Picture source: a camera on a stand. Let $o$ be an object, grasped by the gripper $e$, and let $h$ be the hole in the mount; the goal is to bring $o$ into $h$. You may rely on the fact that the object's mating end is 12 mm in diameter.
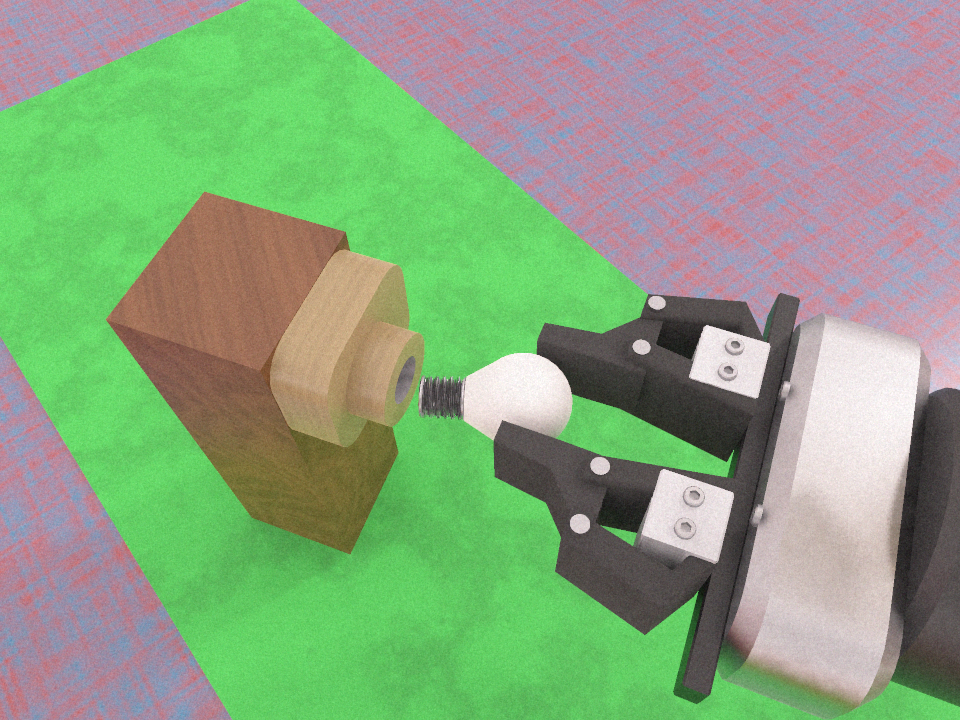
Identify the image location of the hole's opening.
(405, 380)
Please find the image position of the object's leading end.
(421, 396)
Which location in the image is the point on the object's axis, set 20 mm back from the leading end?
(495, 400)
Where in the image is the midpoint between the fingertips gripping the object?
(519, 399)
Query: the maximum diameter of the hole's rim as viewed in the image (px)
50
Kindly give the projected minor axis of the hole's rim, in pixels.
14
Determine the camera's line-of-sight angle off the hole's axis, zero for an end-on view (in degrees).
74
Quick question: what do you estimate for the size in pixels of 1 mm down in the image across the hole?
3.7
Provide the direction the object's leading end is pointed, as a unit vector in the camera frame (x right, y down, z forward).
[-1.00, -0.05, 0.05]
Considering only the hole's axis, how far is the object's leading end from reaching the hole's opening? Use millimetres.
5.4 mm
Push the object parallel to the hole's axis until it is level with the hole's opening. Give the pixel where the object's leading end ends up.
(402, 390)
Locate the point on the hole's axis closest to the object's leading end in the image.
(424, 386)
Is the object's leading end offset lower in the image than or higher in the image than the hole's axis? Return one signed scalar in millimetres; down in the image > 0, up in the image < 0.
2.9
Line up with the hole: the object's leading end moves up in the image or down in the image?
Up
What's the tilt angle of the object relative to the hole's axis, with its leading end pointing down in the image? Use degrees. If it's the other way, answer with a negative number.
15
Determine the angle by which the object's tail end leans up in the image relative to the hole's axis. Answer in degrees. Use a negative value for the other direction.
15
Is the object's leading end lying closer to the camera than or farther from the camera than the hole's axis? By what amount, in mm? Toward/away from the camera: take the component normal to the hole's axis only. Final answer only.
0.5 mm farther
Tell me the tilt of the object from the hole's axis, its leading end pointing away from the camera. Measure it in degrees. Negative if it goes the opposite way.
-7
